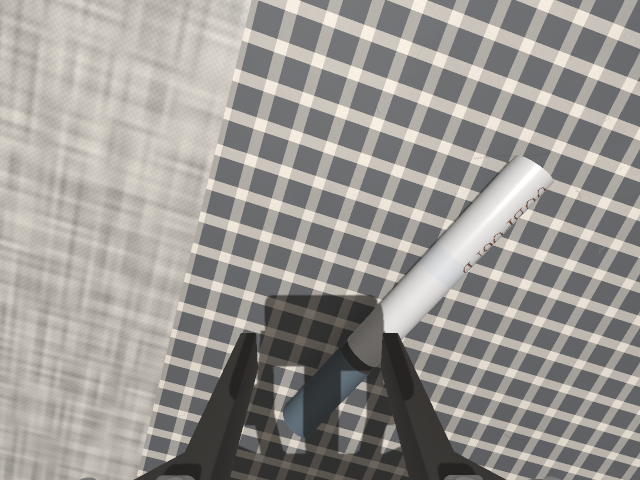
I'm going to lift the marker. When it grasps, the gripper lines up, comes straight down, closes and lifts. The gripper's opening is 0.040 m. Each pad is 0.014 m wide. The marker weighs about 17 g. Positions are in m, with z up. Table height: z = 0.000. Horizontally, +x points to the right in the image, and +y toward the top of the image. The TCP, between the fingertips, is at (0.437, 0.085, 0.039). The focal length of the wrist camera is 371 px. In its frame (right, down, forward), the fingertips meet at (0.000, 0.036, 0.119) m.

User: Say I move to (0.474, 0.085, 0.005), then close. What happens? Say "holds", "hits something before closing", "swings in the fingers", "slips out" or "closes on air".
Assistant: holds
